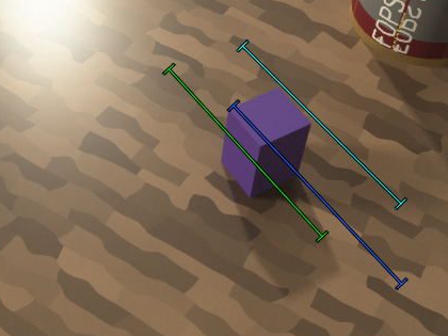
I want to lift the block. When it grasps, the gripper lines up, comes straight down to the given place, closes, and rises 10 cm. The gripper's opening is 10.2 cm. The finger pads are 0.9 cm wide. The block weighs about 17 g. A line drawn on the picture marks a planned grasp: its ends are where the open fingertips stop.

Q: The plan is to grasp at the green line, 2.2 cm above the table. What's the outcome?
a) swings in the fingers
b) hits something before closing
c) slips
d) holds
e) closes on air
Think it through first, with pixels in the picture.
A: Open fingertips: [168, 69] and [322, 236]
Way in: clear.
The fingers overlap it by 1.1 cm from their tips.
Width at the pads: 2.2 cm
Once gripped, the pads press on it head-on.
Weight: about 17 g
Center of mass: [264, 143], 1.2 cm horizontally from the middle of where it's gripped
The pads can hold that.
Answer: d
